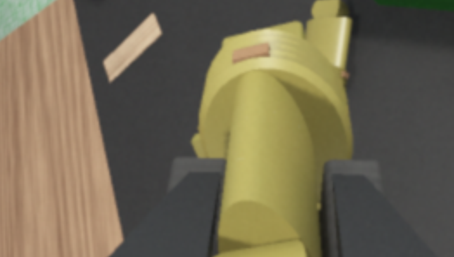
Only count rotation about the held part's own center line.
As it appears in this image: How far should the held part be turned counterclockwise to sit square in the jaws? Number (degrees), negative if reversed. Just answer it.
-15
